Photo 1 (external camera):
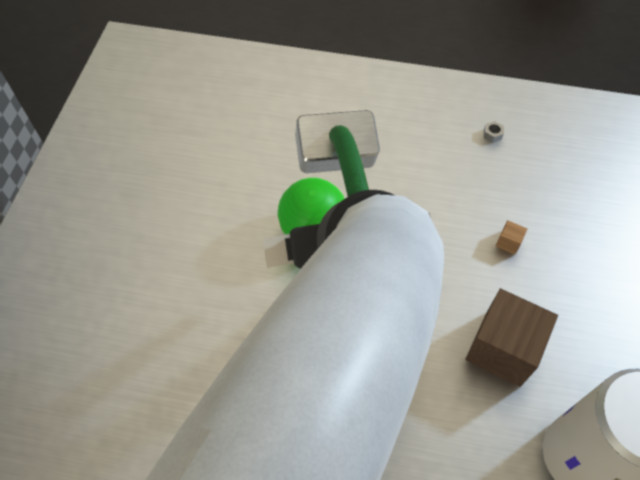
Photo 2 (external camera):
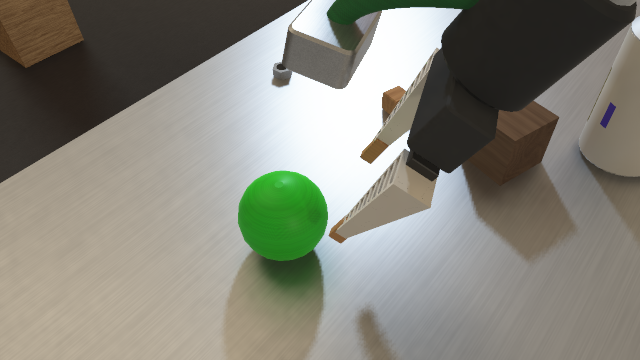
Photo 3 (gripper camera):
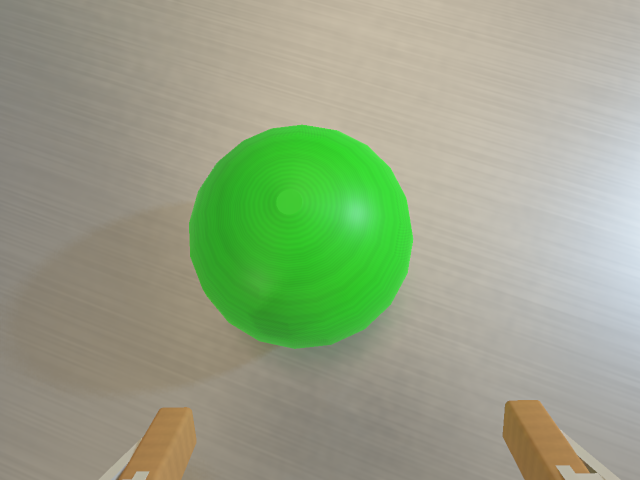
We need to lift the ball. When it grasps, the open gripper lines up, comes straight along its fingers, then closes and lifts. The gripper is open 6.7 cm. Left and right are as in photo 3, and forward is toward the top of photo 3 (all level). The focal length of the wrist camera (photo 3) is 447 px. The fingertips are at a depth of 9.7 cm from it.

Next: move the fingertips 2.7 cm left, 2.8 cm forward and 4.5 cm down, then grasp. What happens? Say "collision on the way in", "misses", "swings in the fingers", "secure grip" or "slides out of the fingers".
collision on the way in
